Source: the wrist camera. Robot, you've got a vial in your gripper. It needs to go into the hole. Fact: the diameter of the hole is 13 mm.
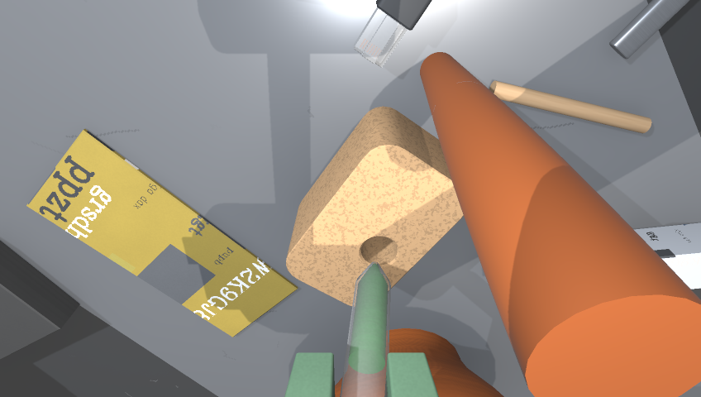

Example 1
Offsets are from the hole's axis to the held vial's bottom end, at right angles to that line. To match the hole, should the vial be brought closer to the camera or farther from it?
Closer
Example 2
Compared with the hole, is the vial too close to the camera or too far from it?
Too far
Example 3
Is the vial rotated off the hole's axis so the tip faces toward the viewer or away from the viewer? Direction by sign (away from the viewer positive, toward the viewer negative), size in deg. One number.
1
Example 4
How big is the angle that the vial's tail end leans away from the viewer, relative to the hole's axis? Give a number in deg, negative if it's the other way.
-1
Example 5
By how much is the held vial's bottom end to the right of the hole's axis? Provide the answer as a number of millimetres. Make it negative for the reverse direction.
-2
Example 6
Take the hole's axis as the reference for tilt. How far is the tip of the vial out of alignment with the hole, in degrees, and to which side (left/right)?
5 degrees, right
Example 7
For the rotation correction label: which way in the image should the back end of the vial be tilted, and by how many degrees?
Right, 5°
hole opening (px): x=379, y=252
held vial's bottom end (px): x=374, y=264
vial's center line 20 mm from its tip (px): x=371, y=305
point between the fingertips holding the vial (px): x=360, y=380
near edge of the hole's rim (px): x=378, y=237
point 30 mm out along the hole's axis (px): x=383, y=315
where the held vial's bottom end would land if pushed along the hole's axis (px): x=374, y=260
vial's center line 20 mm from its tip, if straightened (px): x=376, y=305
